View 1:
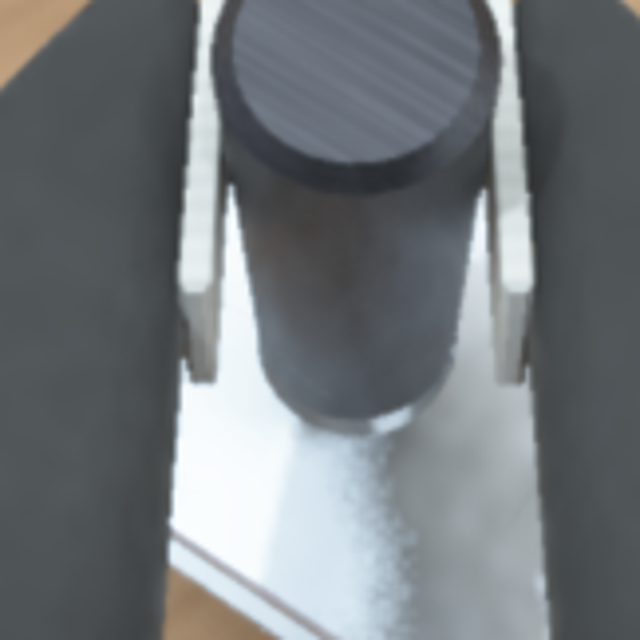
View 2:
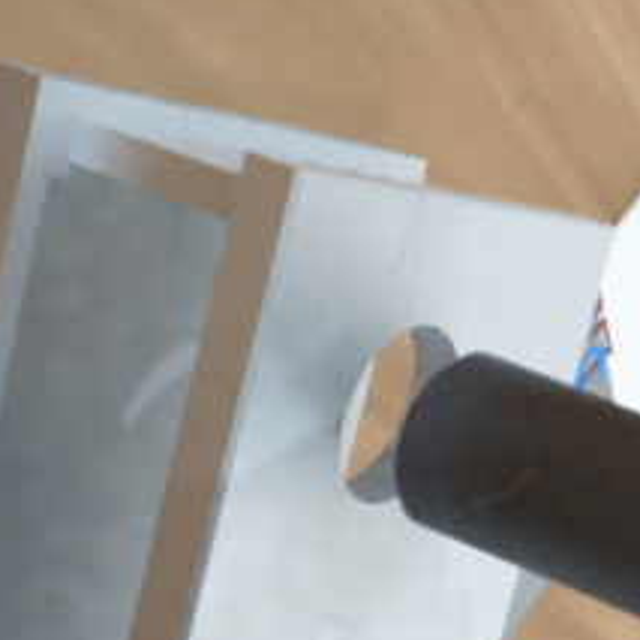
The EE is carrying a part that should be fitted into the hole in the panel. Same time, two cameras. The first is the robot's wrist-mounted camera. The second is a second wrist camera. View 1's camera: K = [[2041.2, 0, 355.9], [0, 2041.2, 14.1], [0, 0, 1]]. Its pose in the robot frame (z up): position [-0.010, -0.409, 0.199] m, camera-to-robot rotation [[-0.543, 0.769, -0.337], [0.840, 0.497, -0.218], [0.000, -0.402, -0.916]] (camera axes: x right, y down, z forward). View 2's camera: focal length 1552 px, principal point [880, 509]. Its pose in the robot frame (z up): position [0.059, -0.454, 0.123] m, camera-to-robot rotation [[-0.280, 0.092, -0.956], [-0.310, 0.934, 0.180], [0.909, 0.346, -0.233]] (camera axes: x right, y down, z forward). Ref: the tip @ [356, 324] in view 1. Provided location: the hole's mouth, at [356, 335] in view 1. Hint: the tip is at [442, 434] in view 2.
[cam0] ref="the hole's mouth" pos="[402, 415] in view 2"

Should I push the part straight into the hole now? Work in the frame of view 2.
Yes. It's lined up and straight, so guide it straight in.
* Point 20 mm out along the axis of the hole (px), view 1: [356, 248]
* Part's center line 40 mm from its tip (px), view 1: [356, 115]
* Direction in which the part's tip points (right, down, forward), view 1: [0.00, 0.40, 0.92]
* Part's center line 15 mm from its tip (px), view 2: [621, 506]
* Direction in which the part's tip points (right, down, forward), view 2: [-0.91, -0.35, 0.24]
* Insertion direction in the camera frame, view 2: [-0.91, -0.35, 0.23]
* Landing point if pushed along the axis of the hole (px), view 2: [400, 417]
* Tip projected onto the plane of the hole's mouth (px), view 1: [356, 338]
